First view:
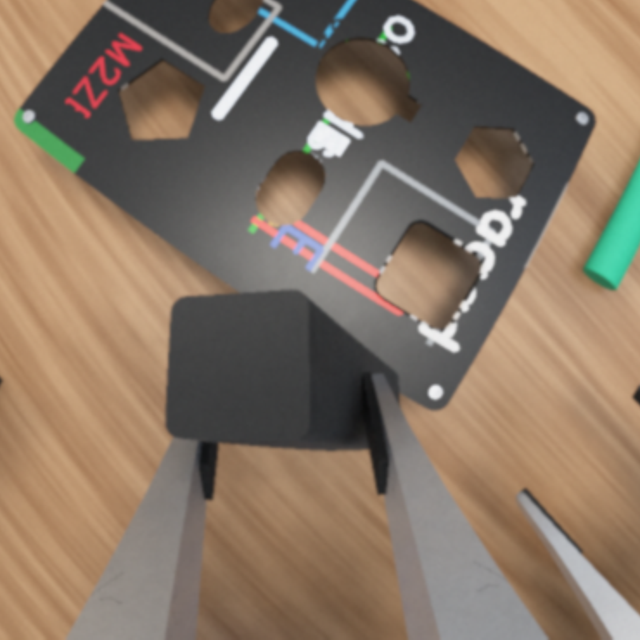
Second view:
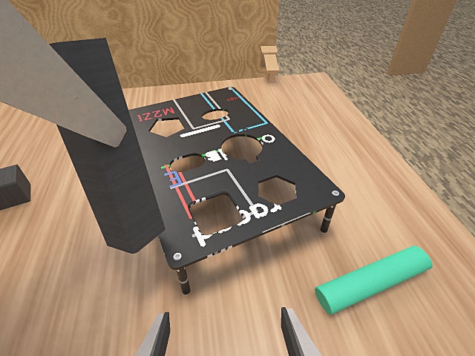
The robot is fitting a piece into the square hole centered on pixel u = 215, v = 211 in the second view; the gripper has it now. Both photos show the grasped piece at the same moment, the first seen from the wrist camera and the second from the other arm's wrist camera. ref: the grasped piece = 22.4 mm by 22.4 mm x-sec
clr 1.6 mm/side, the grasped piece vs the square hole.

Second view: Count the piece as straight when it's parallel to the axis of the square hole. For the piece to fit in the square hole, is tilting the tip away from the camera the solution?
Yes

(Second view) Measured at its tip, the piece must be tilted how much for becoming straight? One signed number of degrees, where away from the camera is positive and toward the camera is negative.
+21°

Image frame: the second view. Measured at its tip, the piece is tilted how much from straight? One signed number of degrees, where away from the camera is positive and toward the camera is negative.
-21°

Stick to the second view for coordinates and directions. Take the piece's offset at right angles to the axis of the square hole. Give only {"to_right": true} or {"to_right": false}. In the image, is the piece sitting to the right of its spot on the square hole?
{"to_right": false}

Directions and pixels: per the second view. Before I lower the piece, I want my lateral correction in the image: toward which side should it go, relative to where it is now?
The right.

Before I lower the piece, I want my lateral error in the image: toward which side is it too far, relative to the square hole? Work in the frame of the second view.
The left.

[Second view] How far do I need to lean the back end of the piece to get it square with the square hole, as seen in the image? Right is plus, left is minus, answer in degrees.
3°

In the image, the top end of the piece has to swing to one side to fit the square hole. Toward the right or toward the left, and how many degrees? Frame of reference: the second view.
Toward the right, 3°

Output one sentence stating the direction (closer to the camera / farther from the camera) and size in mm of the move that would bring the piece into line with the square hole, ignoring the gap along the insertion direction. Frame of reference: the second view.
Move it 9 mm farther from the camera.

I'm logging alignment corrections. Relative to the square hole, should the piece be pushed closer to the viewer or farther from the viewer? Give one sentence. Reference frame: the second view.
It should be pushed farther from the viewer.

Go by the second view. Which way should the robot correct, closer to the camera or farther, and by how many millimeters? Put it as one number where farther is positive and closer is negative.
+9 mm

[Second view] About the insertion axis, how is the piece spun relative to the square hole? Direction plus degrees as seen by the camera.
CCW 35°

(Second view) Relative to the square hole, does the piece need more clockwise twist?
Yes.
